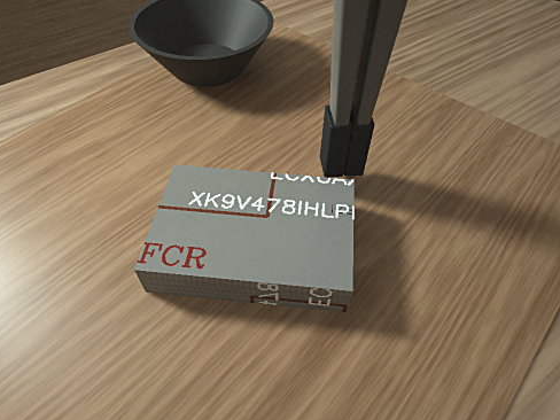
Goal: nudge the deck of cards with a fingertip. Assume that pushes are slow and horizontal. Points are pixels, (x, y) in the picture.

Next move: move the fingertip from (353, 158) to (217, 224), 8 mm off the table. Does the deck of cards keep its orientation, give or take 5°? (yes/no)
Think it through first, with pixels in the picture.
In the picture, it goes mostly left.
The center of mass is at (254, 233).
The push's line passes above the center of mass.
Pushing left, above the center of mass, turns it counterclockwise.
Answer: no
